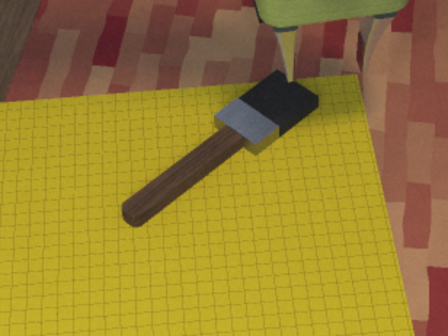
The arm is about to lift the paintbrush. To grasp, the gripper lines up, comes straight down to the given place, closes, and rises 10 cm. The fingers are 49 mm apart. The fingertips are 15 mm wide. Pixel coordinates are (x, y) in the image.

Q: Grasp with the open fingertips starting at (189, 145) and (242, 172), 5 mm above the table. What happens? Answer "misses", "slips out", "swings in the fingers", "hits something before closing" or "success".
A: success
